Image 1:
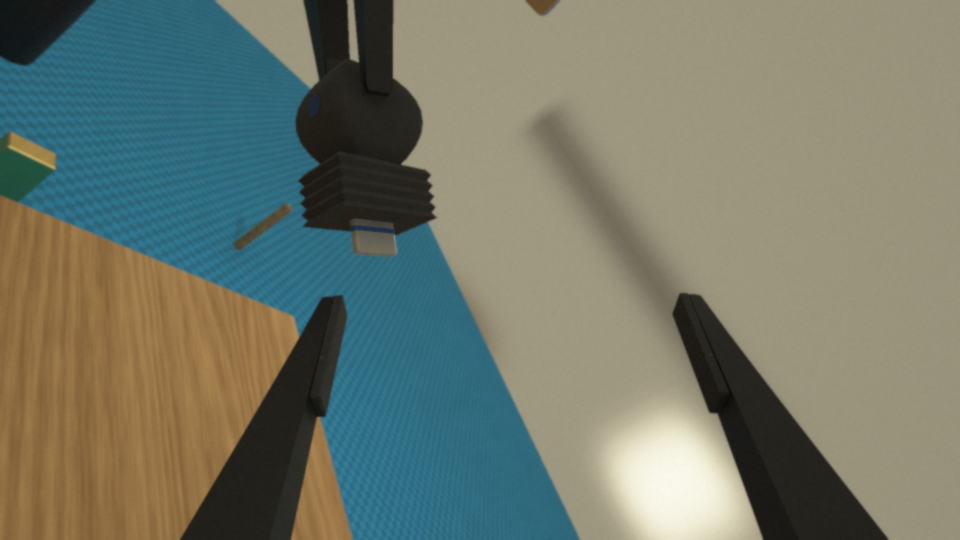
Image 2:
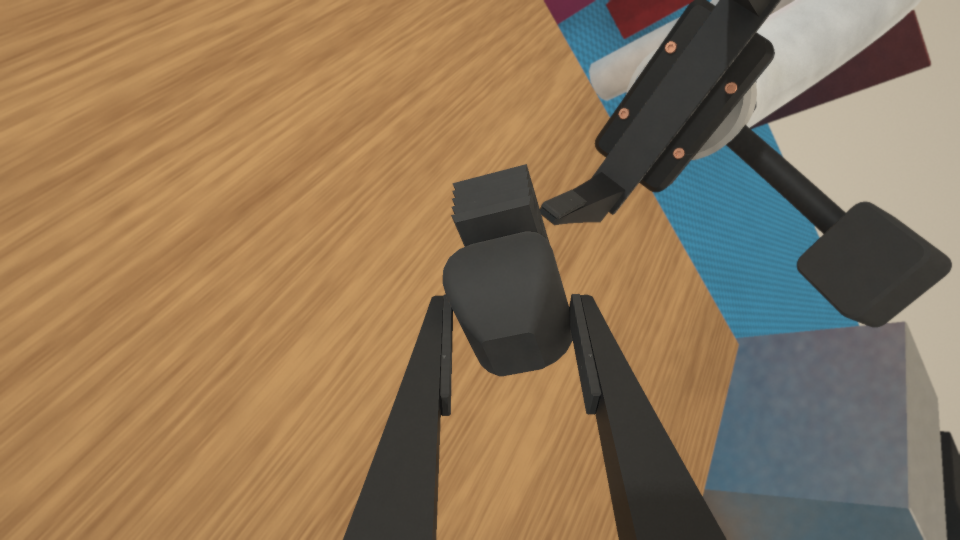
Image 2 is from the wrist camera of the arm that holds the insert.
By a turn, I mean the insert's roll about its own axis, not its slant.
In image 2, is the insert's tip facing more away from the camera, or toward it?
away
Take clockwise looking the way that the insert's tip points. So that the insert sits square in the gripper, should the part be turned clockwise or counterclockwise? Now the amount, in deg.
clockwise, 17°
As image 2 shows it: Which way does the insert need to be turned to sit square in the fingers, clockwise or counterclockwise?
clockwise
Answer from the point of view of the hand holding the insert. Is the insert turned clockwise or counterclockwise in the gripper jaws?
counterclockwise
